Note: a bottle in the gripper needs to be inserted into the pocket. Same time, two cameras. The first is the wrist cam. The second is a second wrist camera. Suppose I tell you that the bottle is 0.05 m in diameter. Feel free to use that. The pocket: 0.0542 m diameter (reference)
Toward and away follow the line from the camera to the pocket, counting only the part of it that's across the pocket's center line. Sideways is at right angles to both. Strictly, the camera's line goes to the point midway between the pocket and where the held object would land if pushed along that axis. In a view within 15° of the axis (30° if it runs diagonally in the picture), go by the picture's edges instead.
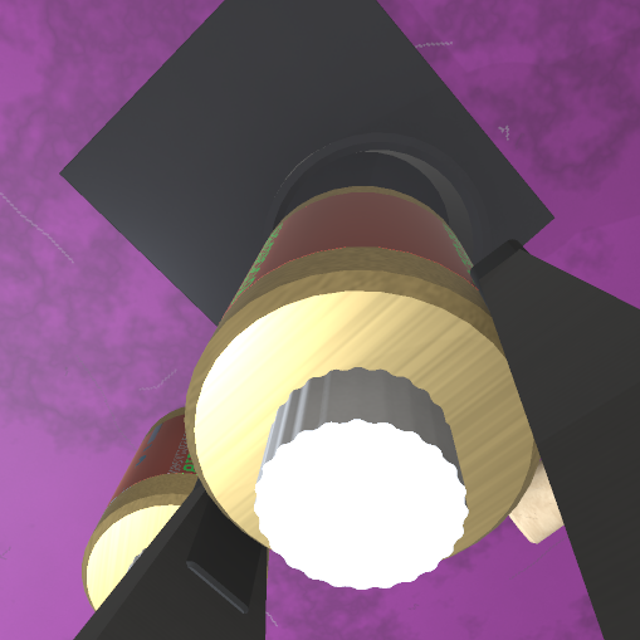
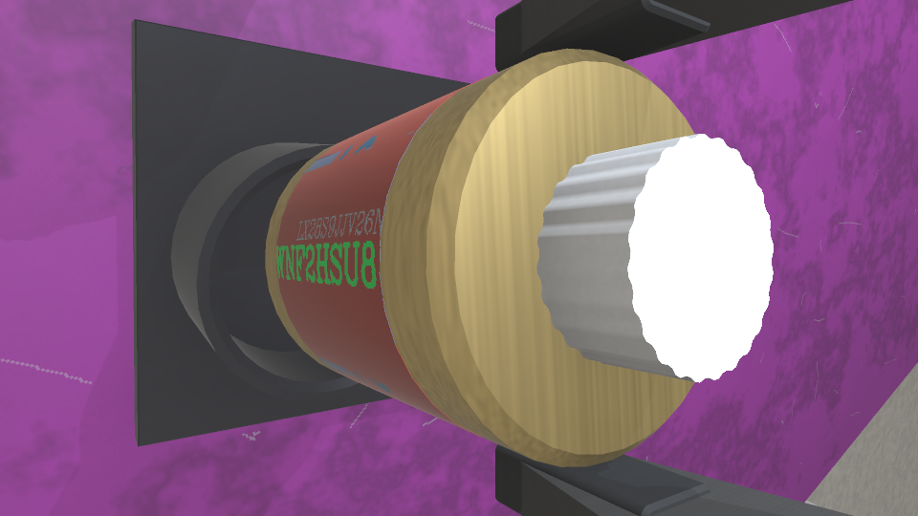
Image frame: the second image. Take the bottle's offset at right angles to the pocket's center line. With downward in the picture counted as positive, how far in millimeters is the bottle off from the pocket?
-8.3 mm
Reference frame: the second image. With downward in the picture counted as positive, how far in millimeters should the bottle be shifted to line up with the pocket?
+8.3 mm
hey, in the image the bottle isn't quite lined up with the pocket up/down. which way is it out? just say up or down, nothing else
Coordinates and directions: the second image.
up
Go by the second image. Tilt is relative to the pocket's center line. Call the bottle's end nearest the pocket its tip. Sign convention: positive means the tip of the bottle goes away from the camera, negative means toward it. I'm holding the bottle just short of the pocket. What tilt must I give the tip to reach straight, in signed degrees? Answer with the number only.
-5.6
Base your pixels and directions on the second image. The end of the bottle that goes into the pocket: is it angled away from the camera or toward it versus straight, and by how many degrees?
Away from the camera, 5.6°
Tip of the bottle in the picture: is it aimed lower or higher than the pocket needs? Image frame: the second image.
lower
